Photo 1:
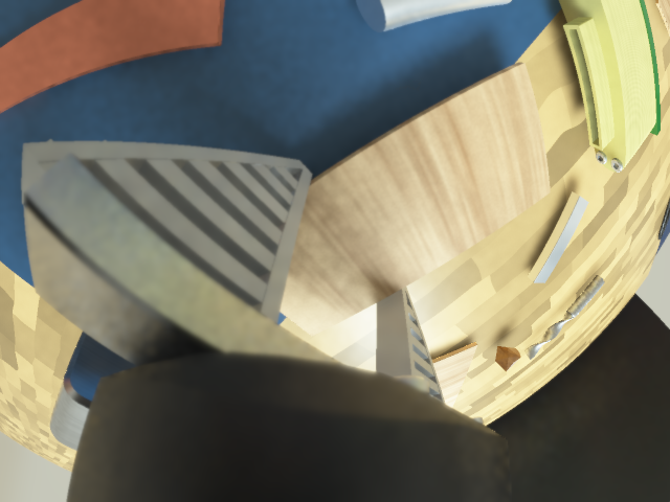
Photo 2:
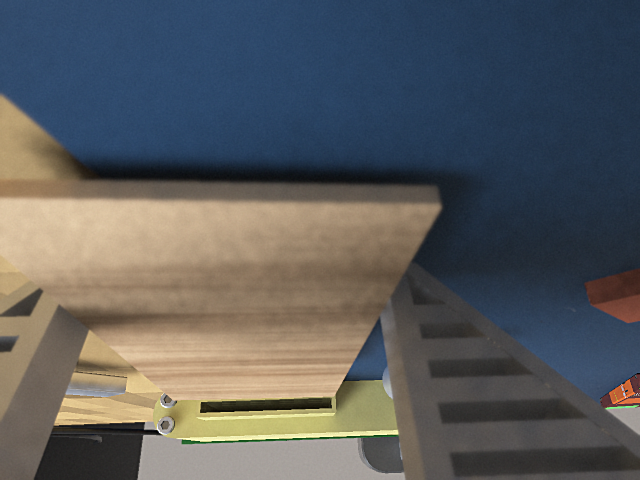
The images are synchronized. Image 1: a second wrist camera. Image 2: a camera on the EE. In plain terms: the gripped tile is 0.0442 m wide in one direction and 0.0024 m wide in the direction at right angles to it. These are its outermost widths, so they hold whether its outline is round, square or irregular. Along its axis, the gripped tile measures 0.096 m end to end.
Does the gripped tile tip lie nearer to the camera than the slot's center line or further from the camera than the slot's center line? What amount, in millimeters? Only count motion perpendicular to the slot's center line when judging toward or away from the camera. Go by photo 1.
0 mm
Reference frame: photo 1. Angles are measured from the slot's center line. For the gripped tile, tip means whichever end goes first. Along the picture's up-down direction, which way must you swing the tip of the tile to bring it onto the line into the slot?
Upward
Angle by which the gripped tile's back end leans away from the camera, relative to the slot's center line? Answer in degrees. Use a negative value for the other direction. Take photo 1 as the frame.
0
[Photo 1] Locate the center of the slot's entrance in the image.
(588, 91)
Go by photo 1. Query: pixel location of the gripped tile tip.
(540, 133)
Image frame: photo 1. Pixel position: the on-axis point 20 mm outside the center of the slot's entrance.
(561, 114)
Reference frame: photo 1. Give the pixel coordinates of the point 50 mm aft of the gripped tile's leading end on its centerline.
(404, 217)
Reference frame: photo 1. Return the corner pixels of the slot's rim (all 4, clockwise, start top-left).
(567, 29), (576, 29), (599, 146), (592, 143)
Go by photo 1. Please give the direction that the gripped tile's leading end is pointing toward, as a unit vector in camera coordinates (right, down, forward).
[0.83, -0.51, -0.21]
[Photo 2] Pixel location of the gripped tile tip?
(255, 394)
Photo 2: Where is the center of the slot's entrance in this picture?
(266, 405)
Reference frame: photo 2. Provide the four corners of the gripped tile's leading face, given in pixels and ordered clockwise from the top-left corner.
(174, 391), (333, 387), (333, 396), (173, 400)
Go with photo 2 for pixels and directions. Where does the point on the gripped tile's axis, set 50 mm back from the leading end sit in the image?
(241, 341)
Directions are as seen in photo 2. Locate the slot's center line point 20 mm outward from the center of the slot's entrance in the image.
(259, 398)
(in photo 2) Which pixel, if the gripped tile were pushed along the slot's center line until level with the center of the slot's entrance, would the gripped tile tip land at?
(266, 405)
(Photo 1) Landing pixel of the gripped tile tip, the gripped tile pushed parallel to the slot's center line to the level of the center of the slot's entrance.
(588, 91)
